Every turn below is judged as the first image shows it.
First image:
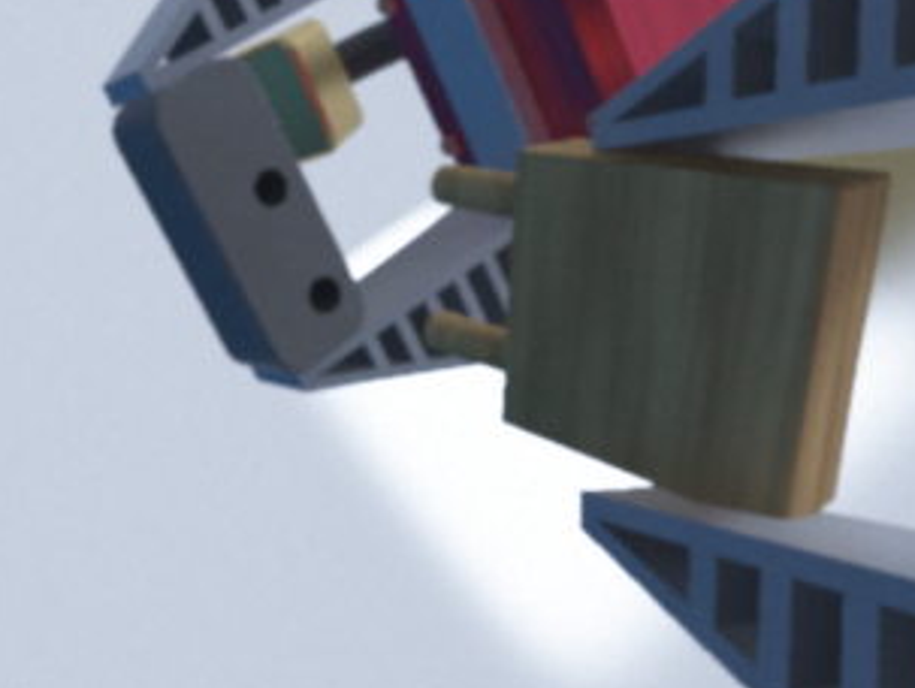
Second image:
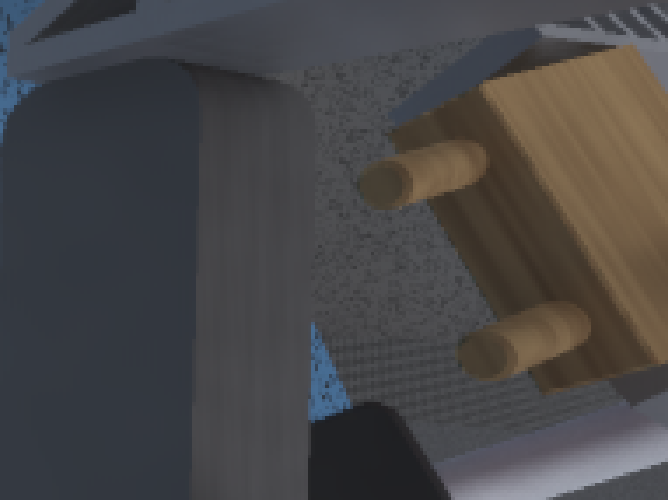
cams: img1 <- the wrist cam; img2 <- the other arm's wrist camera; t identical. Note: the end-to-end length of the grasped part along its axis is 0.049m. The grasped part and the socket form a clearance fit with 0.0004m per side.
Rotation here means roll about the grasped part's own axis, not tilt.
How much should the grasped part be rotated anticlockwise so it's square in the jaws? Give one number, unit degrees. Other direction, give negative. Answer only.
-14

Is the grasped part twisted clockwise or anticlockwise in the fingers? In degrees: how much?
Anticlockwise, 14°
